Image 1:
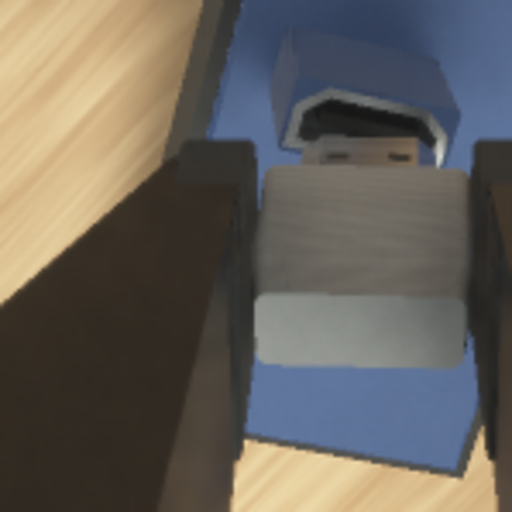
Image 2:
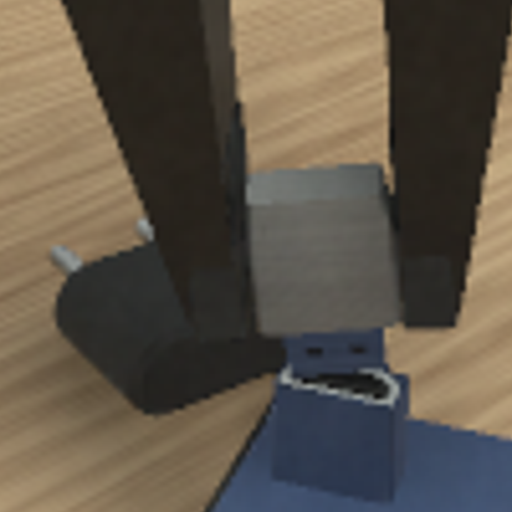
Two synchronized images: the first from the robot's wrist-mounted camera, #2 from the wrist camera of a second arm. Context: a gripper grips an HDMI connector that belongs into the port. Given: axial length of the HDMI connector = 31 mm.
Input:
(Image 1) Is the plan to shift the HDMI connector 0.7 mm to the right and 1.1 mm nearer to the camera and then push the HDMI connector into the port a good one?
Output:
Not yet. Swing the HDMI connector's back end 9° to the right and 4° nearer to the camera, pivoting on its leading end. Roll it 16° clockwise, as seen from its back end. Then make that move, and guide it straight in.
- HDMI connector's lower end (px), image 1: (369, 154)
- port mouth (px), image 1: (369, 130)
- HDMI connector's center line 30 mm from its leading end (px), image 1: (360, 325)
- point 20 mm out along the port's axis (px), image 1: (393, 212)
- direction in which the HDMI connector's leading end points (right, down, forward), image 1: [0.03, -0.46, 0.89]
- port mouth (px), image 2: (341, 379)
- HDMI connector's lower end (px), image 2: (339, 364)
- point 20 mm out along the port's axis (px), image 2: (346, 256)
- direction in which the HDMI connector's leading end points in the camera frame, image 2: [0.11, 0.91, 0.40]
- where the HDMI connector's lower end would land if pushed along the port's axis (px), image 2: (339, 384)
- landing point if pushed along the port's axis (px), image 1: (366, 141)

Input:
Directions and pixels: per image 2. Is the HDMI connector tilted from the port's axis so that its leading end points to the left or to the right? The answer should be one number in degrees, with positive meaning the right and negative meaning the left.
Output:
8

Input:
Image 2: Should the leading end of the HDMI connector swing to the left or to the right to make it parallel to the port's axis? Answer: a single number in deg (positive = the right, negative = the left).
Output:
-8

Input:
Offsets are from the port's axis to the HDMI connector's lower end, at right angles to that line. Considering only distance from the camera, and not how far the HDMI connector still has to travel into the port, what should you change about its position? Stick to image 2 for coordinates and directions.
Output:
Move it farther from the camera
